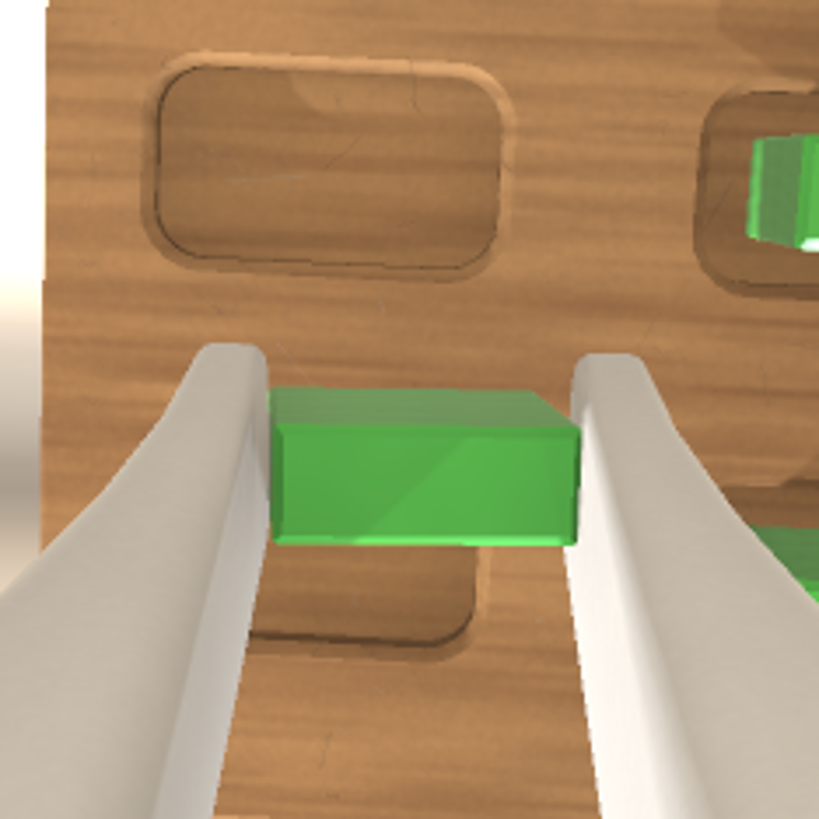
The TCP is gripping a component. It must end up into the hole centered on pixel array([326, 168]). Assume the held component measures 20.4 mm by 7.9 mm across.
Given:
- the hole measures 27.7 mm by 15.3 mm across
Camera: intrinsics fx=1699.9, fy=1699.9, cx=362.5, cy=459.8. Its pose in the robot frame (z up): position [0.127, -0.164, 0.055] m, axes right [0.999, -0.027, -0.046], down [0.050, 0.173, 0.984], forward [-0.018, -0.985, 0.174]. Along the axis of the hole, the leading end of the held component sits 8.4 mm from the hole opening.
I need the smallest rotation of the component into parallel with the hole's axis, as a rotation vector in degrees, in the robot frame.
[0, 0, 6]
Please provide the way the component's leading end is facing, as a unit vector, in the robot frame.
[-0.10, -1.00, 0.01]
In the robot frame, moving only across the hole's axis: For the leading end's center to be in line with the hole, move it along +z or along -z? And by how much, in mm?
-z, 20 mm
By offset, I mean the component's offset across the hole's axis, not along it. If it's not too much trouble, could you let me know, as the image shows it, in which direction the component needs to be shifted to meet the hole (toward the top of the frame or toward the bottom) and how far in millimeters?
Toward the top of the frame, 20 mm
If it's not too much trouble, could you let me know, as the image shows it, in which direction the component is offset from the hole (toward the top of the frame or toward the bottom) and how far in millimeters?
Toward the bottom of the frame, 20 mm
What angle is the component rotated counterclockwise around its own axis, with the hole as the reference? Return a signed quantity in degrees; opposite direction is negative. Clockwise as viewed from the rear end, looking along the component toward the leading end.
1
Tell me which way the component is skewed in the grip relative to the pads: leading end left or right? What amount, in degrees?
left, 6 deg
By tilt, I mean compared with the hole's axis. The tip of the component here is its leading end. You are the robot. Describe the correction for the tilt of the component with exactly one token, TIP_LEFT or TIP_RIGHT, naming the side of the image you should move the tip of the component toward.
TIP_RIGHT
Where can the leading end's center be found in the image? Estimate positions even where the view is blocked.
(400,438)
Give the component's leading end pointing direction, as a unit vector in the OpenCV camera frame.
[-0.07, -0.17, 0.98]
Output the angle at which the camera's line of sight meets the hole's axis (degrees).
3 deg
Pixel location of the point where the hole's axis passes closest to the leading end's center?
(320,168)
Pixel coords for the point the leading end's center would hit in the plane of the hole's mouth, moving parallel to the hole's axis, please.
(402,422)
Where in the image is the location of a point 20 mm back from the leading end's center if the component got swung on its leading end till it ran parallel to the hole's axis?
(396,488)
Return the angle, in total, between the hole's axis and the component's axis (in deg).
6 deg
